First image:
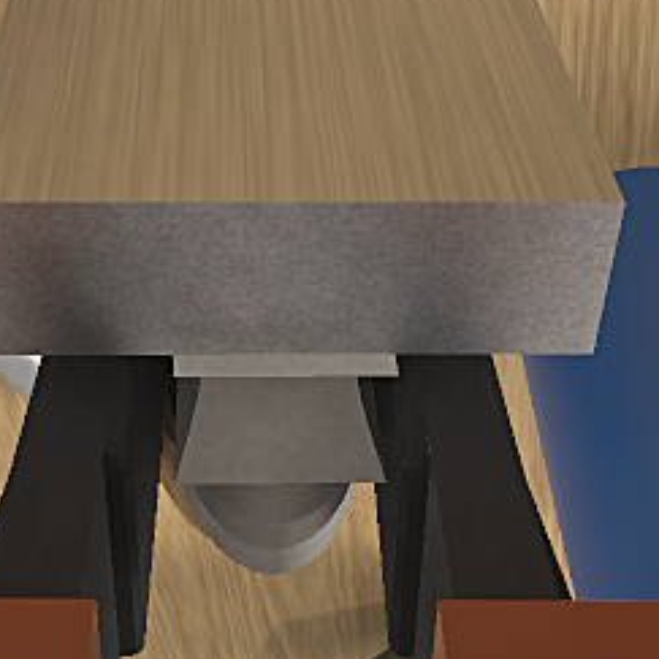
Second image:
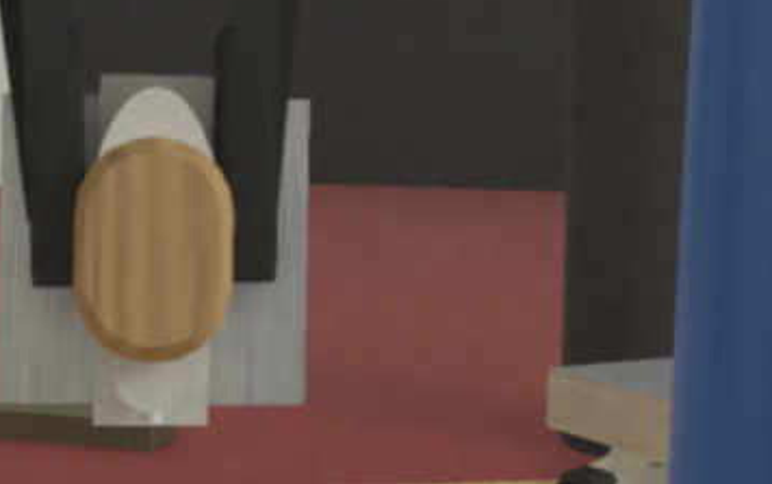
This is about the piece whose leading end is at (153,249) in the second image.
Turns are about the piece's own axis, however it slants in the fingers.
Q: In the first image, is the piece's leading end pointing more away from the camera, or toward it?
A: away

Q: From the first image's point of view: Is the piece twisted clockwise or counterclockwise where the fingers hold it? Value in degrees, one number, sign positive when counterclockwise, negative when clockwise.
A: +2
